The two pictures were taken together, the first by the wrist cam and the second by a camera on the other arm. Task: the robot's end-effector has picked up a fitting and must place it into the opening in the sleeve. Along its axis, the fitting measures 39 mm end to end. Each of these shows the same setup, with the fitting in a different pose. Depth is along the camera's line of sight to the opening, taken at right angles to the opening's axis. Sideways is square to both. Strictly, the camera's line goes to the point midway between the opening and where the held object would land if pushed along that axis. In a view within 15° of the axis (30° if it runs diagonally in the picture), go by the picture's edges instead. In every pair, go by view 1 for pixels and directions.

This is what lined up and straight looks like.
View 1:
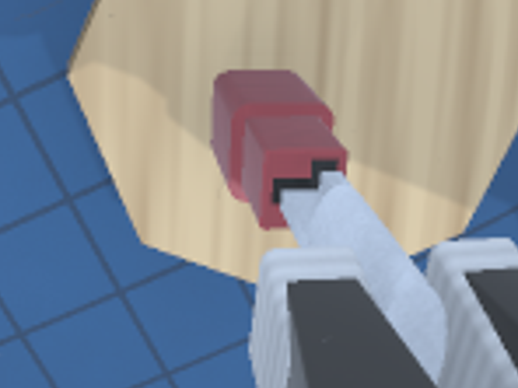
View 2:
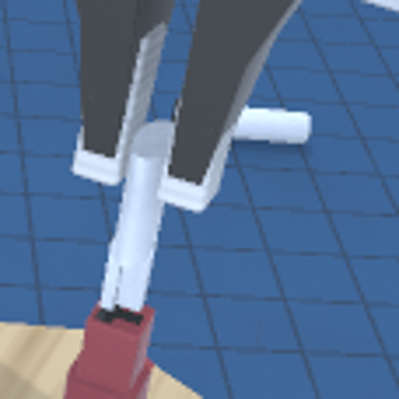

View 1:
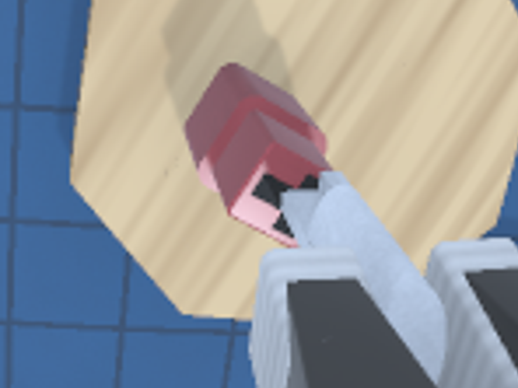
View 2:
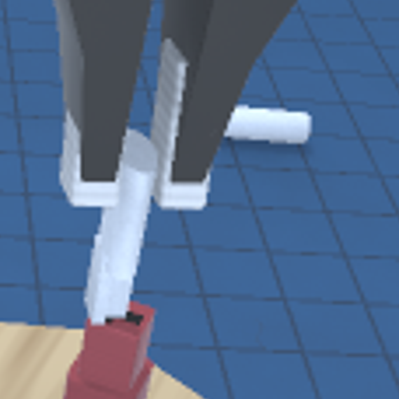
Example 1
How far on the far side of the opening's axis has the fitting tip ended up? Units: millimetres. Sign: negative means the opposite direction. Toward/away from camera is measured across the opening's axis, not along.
1.8

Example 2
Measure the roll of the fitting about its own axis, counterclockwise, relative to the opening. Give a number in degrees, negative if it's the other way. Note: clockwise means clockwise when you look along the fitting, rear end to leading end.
31

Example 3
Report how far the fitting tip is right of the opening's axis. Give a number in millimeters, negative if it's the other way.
2.7

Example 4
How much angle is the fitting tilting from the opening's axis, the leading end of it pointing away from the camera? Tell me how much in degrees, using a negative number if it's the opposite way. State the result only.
0

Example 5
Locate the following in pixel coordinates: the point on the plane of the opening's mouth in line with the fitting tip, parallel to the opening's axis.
(309, 198)

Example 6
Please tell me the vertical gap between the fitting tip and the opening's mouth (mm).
0.2 mm

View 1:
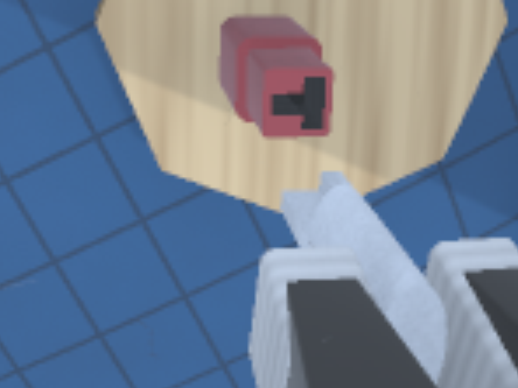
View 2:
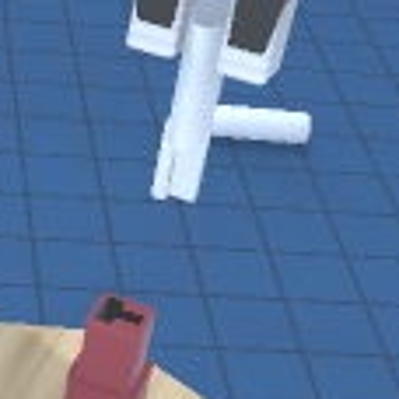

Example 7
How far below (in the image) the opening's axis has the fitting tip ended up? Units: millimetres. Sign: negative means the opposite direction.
4.3

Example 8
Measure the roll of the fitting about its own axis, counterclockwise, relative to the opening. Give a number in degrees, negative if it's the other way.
-1

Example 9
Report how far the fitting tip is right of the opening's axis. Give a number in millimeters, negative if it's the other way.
-5.1

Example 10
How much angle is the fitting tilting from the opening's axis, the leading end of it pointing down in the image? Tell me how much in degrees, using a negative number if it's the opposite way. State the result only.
0

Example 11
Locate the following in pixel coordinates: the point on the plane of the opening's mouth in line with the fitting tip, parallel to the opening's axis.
(266, 129)

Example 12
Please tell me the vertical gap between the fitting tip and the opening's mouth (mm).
29.0 mm

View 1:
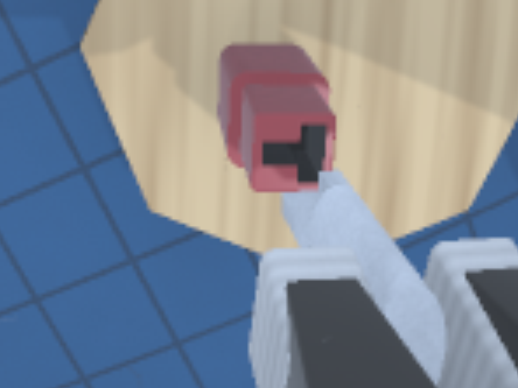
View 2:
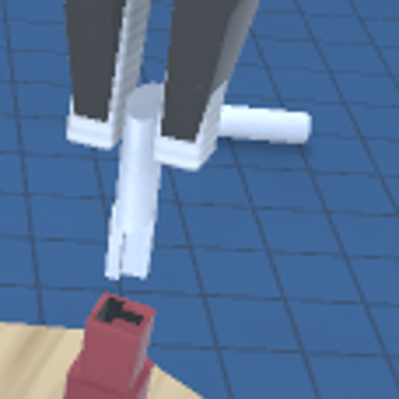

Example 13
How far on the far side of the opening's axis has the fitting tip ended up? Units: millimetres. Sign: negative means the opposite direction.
3.2

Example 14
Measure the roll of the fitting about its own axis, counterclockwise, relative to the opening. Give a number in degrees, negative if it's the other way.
4

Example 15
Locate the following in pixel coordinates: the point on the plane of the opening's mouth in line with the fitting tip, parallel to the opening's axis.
(298, 175)

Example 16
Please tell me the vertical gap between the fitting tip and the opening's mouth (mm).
8.5 mm

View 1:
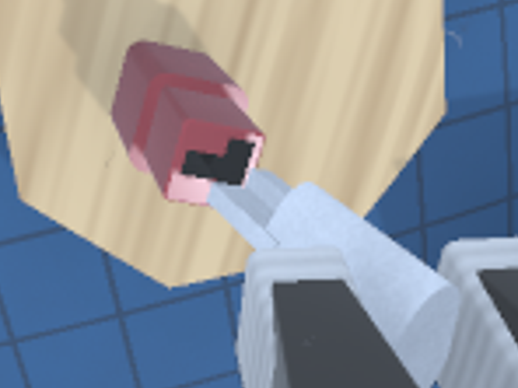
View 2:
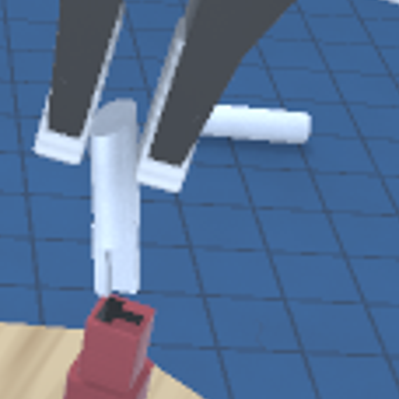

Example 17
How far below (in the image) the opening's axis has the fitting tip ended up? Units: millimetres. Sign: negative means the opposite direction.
1.6

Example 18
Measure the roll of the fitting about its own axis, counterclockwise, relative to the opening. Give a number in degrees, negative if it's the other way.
-2

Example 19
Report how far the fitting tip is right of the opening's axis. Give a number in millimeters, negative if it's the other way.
1.2

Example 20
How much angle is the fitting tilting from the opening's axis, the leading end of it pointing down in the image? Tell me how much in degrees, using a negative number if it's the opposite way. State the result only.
-1

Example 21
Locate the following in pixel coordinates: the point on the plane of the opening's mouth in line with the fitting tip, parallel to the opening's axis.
(223, 178)

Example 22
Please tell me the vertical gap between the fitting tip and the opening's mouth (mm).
5.2 mm

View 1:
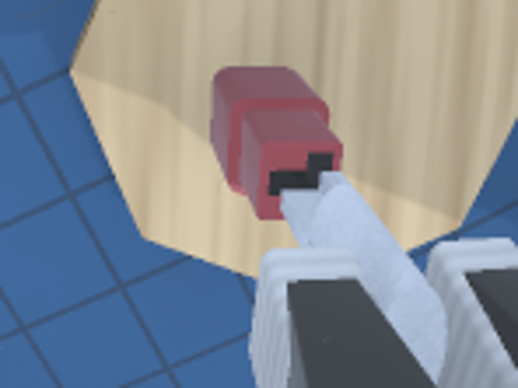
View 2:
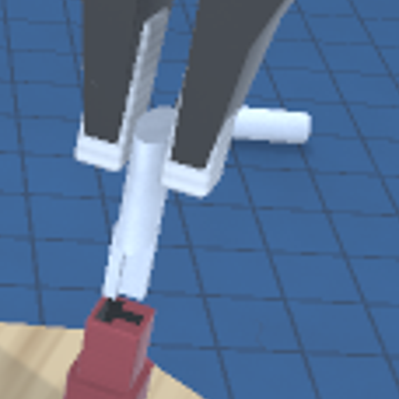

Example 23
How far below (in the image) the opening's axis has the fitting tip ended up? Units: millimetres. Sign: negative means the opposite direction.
0.1

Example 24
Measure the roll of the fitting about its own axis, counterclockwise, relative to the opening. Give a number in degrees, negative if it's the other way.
0

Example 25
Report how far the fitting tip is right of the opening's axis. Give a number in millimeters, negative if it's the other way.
-0.1

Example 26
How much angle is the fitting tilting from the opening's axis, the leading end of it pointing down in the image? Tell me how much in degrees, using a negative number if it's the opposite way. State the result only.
0

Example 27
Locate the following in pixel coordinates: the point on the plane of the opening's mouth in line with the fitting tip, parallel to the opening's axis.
(299, 183)

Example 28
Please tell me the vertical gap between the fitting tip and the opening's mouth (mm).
5.7 mm
